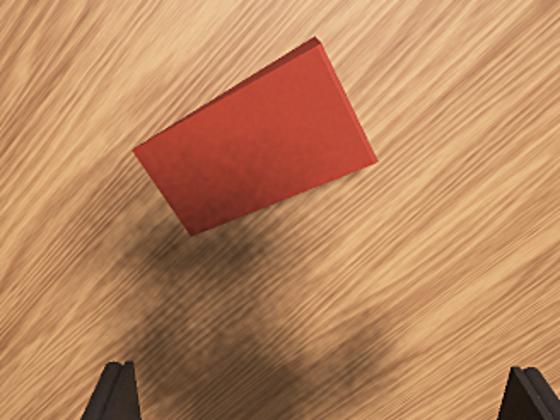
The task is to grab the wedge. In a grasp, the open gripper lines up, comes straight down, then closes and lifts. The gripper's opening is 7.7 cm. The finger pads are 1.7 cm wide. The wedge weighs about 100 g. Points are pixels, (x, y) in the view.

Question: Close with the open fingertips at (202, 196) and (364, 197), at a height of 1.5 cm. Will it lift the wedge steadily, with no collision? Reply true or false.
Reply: false
